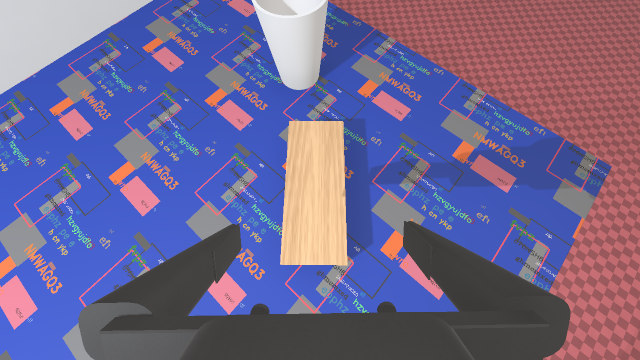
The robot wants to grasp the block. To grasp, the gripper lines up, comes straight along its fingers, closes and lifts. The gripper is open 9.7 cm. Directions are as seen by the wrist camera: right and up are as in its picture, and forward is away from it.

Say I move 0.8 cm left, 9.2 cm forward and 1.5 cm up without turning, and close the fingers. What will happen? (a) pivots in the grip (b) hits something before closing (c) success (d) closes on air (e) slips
d

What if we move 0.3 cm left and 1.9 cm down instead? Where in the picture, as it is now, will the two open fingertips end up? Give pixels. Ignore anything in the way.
(235, 267) and (397, 264)

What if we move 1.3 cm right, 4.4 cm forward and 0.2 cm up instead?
(276, 220) and (399, 218)

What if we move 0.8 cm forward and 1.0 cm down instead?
(245, 248) and (398, 246)

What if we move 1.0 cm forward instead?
(245, 232) and (397, 230)

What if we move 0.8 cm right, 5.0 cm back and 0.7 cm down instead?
(218, 285) and (471, 281)

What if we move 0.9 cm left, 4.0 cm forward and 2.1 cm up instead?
(246, 196) and (372, 194)

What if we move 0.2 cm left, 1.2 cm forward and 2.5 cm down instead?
(244, 270) and (394, 267)

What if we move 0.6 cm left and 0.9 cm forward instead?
(236, 232) and (388, 230)
